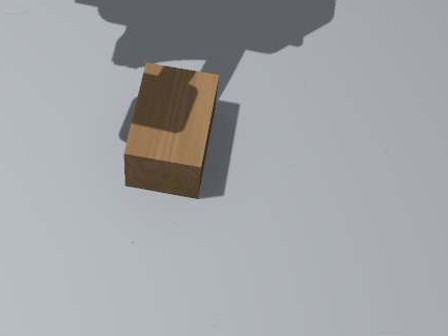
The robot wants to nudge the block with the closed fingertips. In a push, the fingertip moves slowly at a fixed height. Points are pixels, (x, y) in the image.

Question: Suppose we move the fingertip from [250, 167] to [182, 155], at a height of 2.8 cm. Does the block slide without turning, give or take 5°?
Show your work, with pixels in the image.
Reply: In the image, it goes mostly left.
The center of mass is at [171, 130]. Projected to the push's height, it's at [172, 124].
The push's line passes below the center of mass.
Pushing left, below the center of mass, turns it clockwise.
Answer: No
